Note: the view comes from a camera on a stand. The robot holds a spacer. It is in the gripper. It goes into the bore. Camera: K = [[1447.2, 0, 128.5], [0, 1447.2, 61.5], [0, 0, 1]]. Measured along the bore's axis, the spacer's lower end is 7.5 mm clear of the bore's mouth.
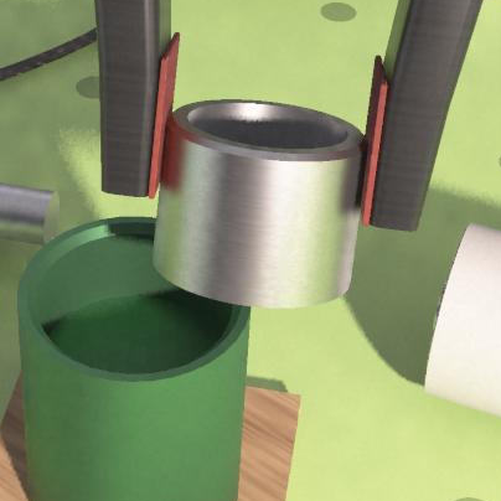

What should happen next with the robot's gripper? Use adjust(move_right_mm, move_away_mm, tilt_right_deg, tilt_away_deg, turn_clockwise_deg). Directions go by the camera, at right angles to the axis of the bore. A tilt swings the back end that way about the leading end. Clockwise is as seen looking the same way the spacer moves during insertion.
adjust(-17.8, 1.2, -4, -22, 0)
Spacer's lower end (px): (250, 268)
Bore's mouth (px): (134, 293)
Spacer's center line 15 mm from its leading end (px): (261, 174)
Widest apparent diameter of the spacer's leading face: 198 px
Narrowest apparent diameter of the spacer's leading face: 71 px
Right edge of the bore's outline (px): (232, 297)
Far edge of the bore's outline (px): (139, 227)
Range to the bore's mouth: 22.9 cm
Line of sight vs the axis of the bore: 46 degrees
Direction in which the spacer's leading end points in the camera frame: [-0.09, 0.97, 0.23]
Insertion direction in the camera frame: [0.00, 0.82, 0.57]
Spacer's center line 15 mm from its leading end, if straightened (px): (256, 192)
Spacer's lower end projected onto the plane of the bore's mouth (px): (248, 303)
